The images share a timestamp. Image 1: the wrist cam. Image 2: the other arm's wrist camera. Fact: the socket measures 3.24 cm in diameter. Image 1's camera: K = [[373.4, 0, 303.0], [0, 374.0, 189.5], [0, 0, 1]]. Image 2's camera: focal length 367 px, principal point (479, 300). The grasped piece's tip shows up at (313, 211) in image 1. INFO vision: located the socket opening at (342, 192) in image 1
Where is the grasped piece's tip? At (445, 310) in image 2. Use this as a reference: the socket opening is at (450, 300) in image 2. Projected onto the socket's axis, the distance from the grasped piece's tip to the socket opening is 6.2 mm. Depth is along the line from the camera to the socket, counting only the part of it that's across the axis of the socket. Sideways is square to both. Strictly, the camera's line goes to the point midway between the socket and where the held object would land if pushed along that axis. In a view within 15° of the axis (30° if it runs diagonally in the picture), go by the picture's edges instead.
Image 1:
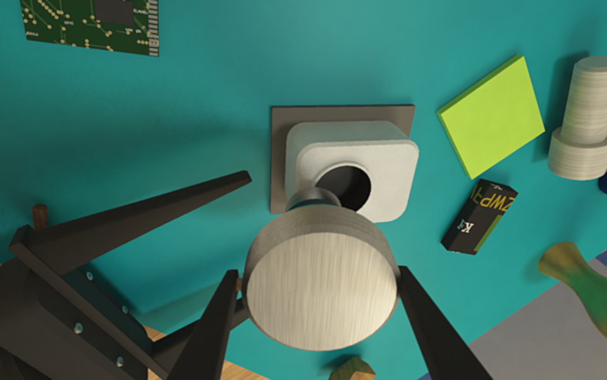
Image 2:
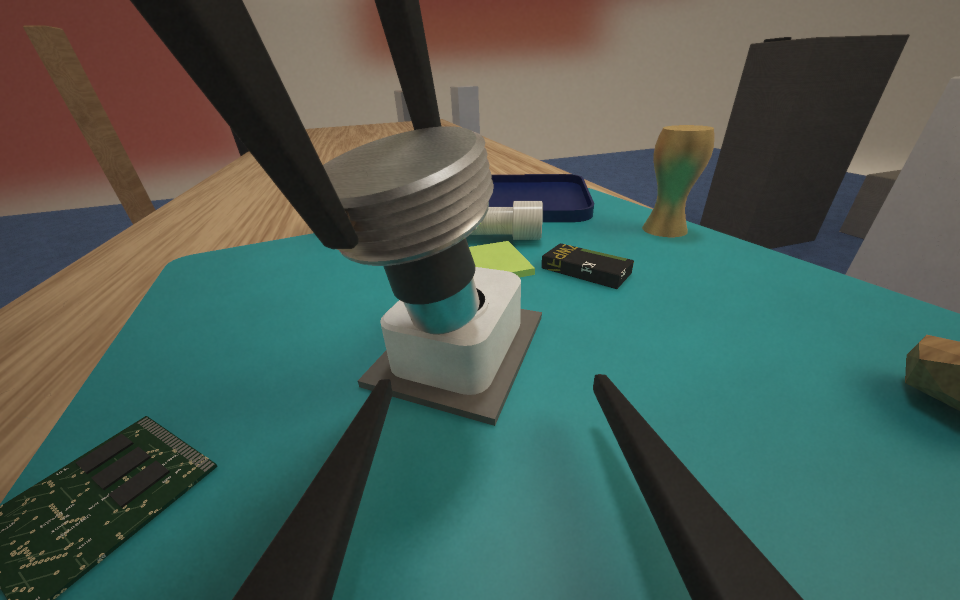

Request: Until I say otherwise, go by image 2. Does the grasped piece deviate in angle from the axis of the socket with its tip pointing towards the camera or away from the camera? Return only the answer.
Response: away

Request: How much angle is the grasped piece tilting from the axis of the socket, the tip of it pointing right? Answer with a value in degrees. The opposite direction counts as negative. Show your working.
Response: Tip at (445, 310)
50 mm back along its center line: (405, 198)
If it were straight, that would be at (432, 187)
The difference has a component of 27.4 px left
At about 3.01 px/mm, that's 27.4 / 3.01 = 9.1 mm
Its rear end leans asin(9.1 / 50) = 10° that way, so its tip points right
Answer: 10

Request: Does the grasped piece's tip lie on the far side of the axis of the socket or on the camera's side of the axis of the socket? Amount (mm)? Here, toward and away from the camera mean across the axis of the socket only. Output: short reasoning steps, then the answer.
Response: Image 2: tip at (445, 310), socket at (450, 300)
Image 1: tip at (313, 211), socket at (342, 192)
Let g be the gap along the axis, d the offset away from image 2's camera, and s the offset to the right in image 2
s ≈ -2.4 mm
In image 2 it looks -3.9 mm out along the axis: 0.86 g + 0.52 d = -3.9
In image 1 it looks -17.6 mm across the axis (right is positive): 1.0 d - 0.05 s = -17.6
Solving: g = 6.2 mm, d = -17.7 mm
Answer: camera's side, 17.7 mm
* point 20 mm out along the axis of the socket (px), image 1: (354, 214)
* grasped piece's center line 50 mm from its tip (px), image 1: (319, 273)
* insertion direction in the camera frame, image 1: [-0.21, -0.51, 0.83]
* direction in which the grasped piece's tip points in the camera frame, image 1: [-0.02, -0.42, 0.91]
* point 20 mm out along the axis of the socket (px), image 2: (446, 261)
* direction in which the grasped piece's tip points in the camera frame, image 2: [0.21, 0.75, 0.63]
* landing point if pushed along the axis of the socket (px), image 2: (447, 322)
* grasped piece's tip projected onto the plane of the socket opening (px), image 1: (310, 205)

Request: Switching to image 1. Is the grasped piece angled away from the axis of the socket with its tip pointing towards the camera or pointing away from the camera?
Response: away
